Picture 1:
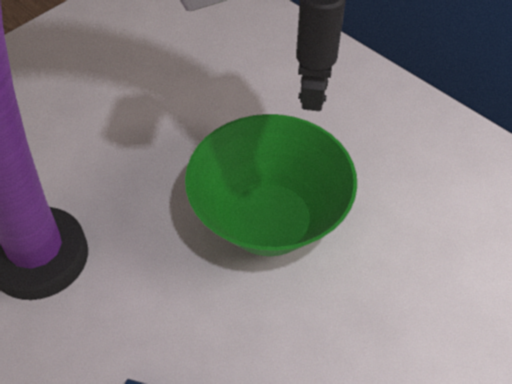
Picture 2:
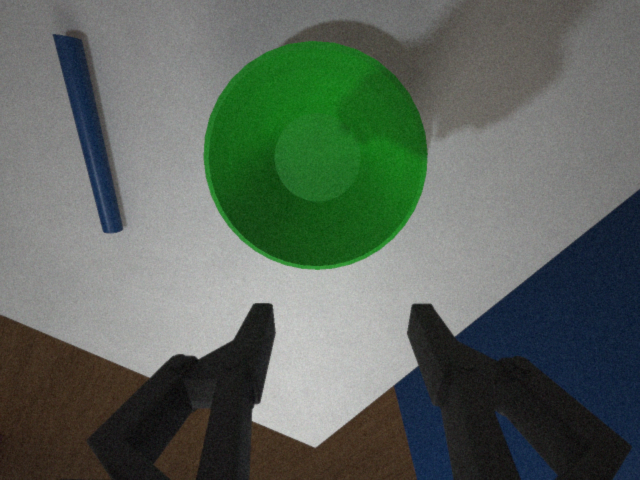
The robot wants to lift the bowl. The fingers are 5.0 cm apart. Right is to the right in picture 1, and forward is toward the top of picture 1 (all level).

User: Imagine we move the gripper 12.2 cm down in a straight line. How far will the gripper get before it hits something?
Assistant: All the way
